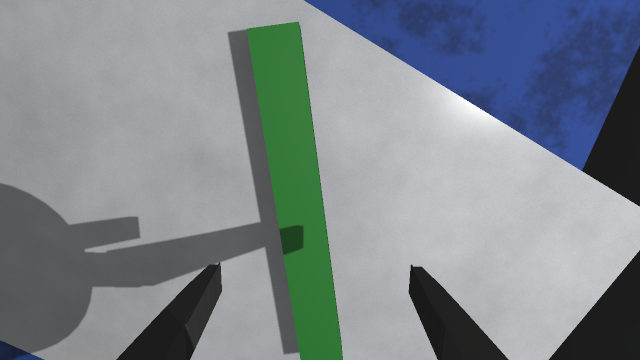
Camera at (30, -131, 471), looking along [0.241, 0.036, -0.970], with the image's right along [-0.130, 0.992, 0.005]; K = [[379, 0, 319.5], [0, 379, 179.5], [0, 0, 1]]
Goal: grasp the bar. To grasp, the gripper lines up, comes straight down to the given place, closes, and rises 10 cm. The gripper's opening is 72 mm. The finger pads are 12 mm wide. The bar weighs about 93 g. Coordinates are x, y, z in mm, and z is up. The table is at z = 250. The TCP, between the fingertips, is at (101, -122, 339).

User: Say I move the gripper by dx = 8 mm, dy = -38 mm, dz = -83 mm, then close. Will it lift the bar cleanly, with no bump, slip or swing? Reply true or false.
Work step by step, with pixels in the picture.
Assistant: Open fingertips: (191, 212) and (312, 214)
Their height above the table: 7 mm
Way in: a finger hits the bar at (312, 211).
Answer: false

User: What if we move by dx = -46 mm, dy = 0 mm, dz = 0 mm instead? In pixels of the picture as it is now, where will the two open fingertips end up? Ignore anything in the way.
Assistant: (230, 158) and (433, 161)

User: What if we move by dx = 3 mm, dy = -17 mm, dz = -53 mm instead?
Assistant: (212, 228) and (351, 230)

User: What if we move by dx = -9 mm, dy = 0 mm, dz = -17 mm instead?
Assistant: (231, 237) and (403, 239)

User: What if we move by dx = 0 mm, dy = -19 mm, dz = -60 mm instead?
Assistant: (213, 217) and (348, 219)
